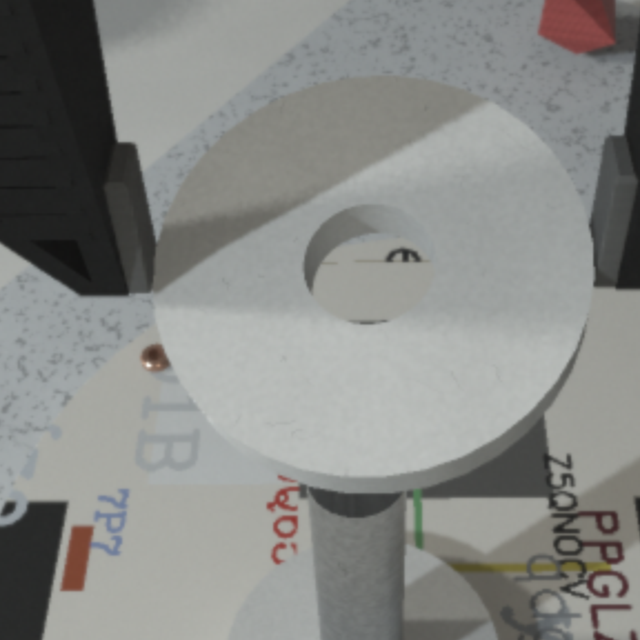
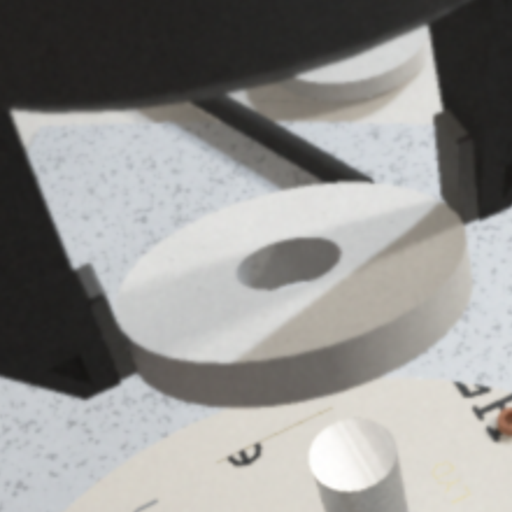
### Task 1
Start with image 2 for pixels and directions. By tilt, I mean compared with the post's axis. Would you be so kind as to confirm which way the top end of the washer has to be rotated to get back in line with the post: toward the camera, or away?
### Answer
Toward
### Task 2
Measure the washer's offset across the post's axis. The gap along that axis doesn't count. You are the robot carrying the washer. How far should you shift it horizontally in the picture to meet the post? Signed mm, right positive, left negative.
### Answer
+2.5 mm
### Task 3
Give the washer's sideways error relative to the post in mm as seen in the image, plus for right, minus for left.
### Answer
-2.5 mm
